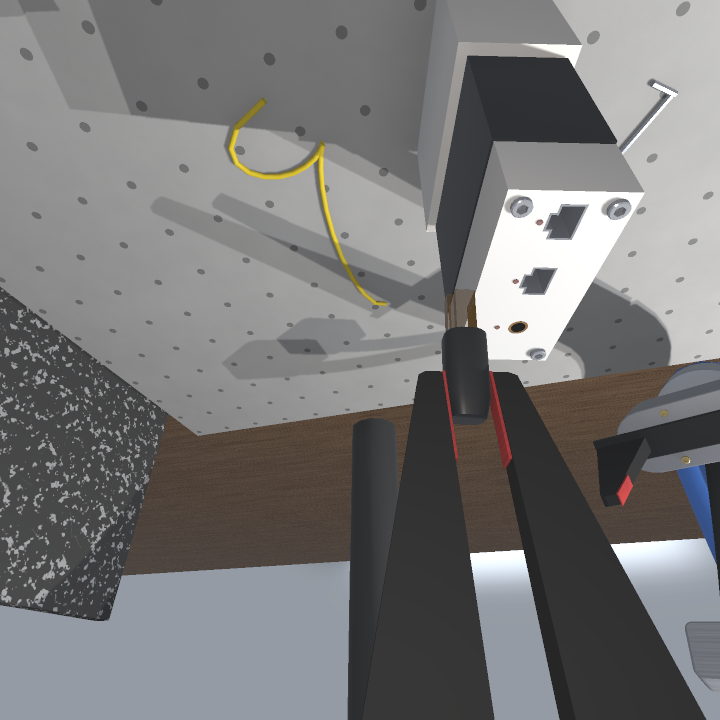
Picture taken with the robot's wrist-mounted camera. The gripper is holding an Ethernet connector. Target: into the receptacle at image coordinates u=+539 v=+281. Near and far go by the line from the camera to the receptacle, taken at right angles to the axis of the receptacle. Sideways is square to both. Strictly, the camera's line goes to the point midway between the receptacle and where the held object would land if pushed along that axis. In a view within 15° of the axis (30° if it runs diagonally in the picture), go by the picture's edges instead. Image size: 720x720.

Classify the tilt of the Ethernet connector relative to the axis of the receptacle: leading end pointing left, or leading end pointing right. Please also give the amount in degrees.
6° right
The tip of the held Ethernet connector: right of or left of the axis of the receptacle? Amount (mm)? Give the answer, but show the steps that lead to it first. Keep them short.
Leading end at [461, 298], receptacle at [539, 281]
Gap along the axis ≈ 9.2 mm
Pushed straight in, it lands at [458, 279]
Its miss has a component of 78.5 px left
Scale that way ≈ 2.91 px/mm
Offset = 78.5 / 2.91 = 27.0 mm
Answer: 27.0 mm left
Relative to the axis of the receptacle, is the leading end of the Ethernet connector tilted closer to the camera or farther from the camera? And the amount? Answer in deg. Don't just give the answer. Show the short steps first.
Leading end at [461, 298]
30 mm back along its center line: [465, 377]
If it were straight, that would be at [472, 368]
The difference has a component of 9.3 px farther from the camera
At about 1.77 px/mm, that's 9.3 / 1.77 = 5.3 mm
Its tail end leans asin(5.3 / 30) = 10° that way, so its leading end points closer to the camera
Answer: 10° closer
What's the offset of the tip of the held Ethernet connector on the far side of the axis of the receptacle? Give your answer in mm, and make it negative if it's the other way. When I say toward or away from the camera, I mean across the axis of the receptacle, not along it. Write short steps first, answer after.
Leading end at [461, 298], receptacle at [539, 281]
Gap along the axis ≈ 9.2 mm
Pushed straight in, it lands at [458, 279]
Its miss has a component of 22.9 px closer to the camera
Scale that way ≈ 1.9 px/mm
Offset = 22.9 / 1.9 = 12.1 mm
Answer: -12.1
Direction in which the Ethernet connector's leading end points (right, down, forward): [0.04, -0.91, 0.41]
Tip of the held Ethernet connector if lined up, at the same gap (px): [545, 300]
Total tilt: 12°
